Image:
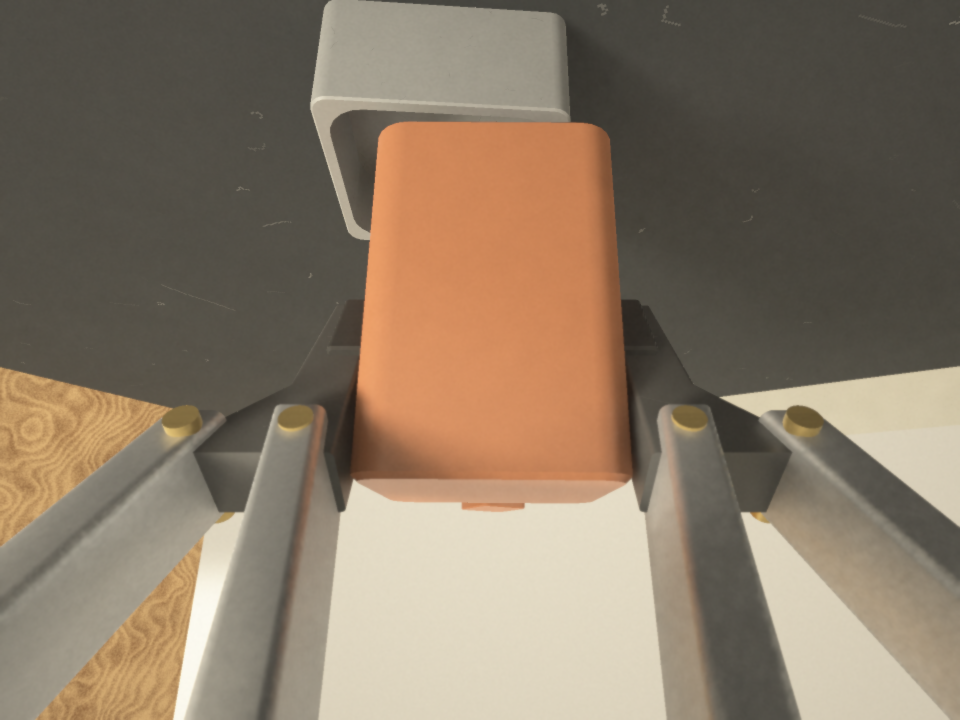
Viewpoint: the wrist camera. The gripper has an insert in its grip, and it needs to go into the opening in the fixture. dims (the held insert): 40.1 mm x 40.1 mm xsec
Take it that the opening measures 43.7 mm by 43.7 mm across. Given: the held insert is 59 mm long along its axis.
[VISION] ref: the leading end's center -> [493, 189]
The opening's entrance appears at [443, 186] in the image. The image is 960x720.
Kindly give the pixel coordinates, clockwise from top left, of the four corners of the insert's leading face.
[379, 121], [608, 122], [577, 239], [410, 238]
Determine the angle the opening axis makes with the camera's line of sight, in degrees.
53.8 deg
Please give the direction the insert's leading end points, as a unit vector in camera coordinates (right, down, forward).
[0.01, -0.95, 0.32]
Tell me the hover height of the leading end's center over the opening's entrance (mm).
8.8 mm
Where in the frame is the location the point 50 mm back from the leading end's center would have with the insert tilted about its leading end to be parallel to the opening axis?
[492, 439]
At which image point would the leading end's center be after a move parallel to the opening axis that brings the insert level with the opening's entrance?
[494, 153]
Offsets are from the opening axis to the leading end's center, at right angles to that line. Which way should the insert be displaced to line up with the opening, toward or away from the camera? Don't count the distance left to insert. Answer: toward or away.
away
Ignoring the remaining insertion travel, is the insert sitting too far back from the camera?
No.
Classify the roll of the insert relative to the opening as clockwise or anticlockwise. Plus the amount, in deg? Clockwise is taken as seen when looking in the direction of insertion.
Anticlockwise, 3.8 deg
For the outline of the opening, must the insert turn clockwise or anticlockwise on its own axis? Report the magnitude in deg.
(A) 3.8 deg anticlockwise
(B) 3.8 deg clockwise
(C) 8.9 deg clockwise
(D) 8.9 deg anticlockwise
B
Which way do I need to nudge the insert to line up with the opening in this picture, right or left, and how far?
Left, 10.5 mm
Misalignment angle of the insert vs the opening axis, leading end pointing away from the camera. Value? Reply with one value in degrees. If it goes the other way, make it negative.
-1.4
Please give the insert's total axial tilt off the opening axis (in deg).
1.4 deg
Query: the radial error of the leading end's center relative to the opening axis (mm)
15.6 mm
